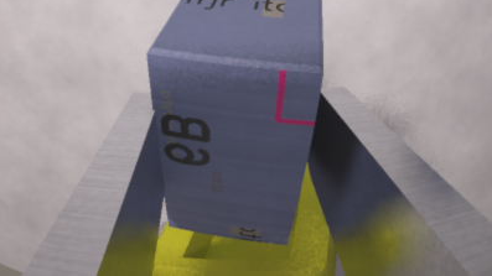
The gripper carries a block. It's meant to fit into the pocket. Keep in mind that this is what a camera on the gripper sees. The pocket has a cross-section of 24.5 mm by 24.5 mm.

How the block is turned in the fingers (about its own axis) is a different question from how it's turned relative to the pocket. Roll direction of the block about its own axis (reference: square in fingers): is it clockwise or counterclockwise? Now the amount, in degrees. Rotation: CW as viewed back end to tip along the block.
13° clockwise
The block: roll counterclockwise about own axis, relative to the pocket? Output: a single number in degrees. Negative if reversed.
2
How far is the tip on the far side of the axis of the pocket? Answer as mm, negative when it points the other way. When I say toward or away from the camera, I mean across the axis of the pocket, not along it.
-3.8
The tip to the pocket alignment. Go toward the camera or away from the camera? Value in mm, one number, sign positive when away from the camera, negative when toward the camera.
3.8
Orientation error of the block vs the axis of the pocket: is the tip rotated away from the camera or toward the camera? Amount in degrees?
16° away
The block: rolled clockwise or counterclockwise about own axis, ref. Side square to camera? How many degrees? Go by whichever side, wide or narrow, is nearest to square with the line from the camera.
8° clockwise
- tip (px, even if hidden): (237, 194)
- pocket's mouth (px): (245, 222)
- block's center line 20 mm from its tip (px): (241, 133)
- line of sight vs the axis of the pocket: 46°
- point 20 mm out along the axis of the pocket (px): (224, 161)
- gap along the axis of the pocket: 12.6 mm
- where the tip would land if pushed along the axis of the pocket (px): (250, 231)
